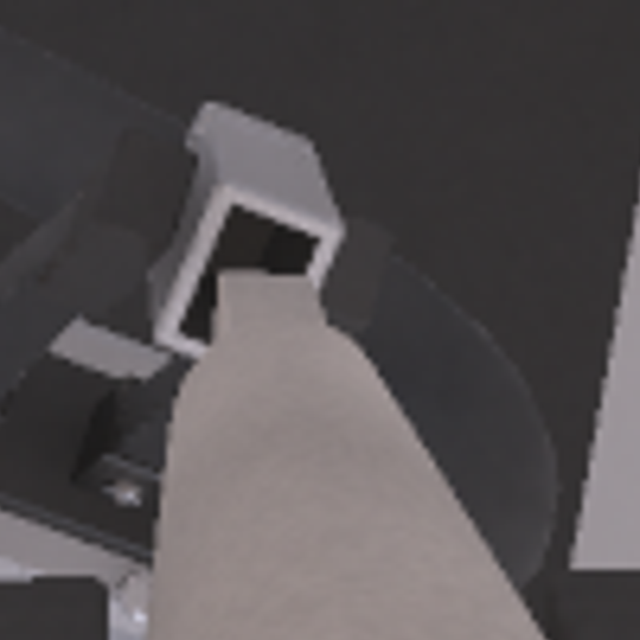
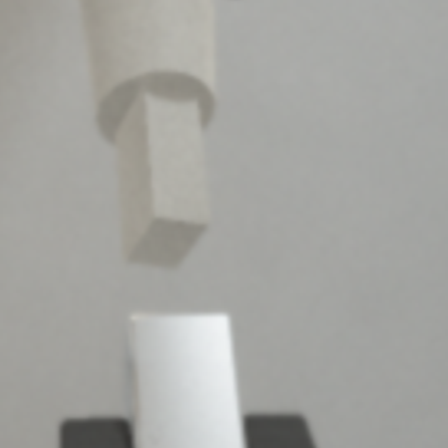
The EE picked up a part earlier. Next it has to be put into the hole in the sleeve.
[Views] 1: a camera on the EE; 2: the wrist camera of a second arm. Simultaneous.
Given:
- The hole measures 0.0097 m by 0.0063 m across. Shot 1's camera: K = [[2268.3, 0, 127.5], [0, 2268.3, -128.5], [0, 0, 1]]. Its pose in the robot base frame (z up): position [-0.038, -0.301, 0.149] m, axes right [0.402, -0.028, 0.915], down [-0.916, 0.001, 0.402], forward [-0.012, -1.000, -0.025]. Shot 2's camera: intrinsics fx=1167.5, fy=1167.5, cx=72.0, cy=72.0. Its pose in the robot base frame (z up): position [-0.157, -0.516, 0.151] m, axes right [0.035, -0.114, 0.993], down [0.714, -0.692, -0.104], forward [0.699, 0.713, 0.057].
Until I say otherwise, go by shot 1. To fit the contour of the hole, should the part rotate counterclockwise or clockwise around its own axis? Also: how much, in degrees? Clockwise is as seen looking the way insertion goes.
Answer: Clockwise, 18°
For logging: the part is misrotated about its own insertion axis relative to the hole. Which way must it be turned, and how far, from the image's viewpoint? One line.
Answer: clockwise 18 degrees
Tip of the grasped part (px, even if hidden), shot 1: [258, 341]
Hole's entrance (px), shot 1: [248, 285]
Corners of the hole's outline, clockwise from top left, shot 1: [233, 205], [318, 239], [263, 364], [179, 332]
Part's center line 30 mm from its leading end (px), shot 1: [302, 544]
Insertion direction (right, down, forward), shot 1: [-0.02, -0.14, 0.99]
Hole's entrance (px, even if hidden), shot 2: [174, 344]
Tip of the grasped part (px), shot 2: [166, 244]
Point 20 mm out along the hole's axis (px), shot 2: [160, 168]
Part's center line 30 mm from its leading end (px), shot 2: [147, 19]
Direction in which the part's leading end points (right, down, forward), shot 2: [0.02, 0.77, -0.63]
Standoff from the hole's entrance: 11 mm
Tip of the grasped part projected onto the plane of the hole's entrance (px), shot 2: [174, 344]
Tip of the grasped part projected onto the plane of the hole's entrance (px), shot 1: [247, 286]
